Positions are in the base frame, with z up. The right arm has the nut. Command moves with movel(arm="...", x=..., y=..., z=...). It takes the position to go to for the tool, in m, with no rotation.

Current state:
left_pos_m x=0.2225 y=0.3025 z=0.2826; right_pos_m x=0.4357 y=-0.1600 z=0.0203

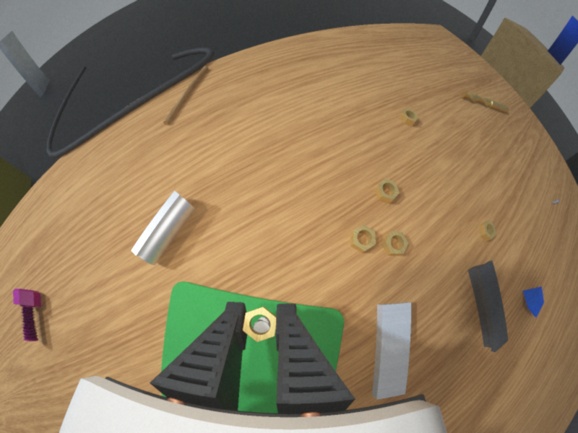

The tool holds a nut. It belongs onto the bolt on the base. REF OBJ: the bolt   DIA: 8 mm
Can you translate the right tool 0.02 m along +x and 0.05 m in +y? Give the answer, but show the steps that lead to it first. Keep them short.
Now at x=0.4357 y=-0.1600 z=0.0203
Move by x=0.0200 y=0.0500 z=0.0000
x: 0.4357 + 0.0200 = 0.4557
y: -0.1600 + 0.0500 = -0.1100
z: 0.0203 + 0.0000 = 0.0203
Answer: movel(arm="right", x=0.4557, y=-0.1100, z=0.0203)
